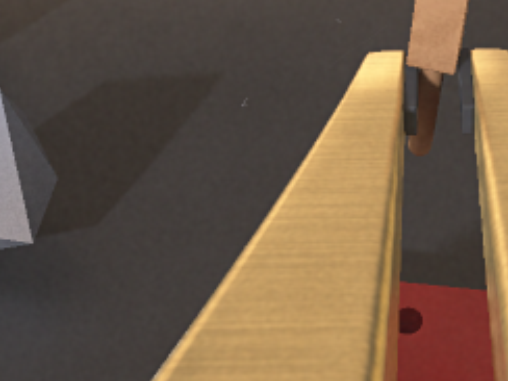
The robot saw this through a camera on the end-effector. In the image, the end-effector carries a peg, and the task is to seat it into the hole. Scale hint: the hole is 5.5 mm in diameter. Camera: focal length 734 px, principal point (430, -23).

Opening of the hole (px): (407, 320)
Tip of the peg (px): (418, 153)
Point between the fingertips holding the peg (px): (438, 61)
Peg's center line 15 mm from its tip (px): (430, 81)
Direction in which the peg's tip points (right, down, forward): [-0.13, 0.89, 0.44]
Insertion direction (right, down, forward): [-0.01, 0.89, 0.45]
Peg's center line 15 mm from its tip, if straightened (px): (418, 81)
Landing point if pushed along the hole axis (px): (418, 270)
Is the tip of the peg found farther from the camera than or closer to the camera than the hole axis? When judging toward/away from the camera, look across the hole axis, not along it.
Farther
